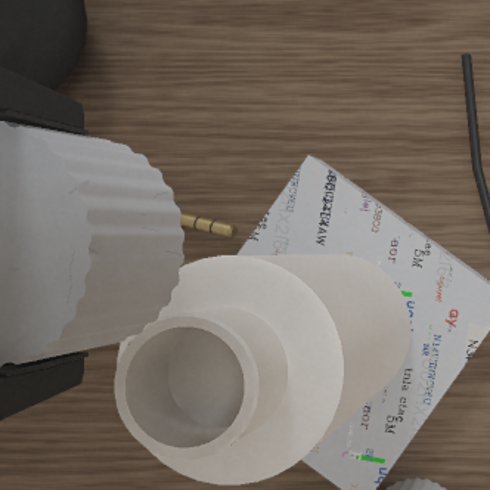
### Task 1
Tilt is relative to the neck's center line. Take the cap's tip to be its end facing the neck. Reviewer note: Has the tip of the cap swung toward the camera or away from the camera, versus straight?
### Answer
The tip has swung 9° toward the camera.

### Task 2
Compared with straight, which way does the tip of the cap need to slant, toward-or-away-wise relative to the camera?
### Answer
Away from the camera

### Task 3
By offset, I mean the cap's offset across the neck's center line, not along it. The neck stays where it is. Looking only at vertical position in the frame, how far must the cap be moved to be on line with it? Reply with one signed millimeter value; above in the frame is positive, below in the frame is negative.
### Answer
-37 mm

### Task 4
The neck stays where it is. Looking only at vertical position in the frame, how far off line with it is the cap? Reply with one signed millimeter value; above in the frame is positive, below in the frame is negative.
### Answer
+37 mm
